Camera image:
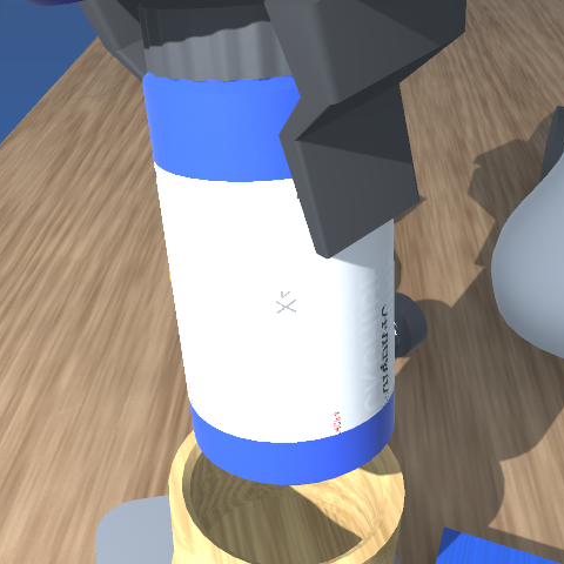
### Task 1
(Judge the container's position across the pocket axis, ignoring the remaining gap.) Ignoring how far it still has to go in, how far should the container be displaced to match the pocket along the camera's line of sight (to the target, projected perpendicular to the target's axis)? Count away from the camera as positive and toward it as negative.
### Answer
-1.0 mm
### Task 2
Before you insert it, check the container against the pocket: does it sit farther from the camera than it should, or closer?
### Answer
Farther
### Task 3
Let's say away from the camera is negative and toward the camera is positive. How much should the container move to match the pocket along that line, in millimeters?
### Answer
+1.0 mm
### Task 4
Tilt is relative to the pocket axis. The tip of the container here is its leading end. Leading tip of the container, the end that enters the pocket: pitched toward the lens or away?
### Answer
Toward the lens
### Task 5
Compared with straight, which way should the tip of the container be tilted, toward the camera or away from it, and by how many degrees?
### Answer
Away from the camera, 8.9°
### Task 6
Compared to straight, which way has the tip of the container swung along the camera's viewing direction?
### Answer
Toward the camera
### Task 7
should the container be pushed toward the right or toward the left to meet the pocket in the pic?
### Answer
toward the left
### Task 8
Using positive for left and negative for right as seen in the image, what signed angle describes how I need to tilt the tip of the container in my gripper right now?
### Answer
5.8°
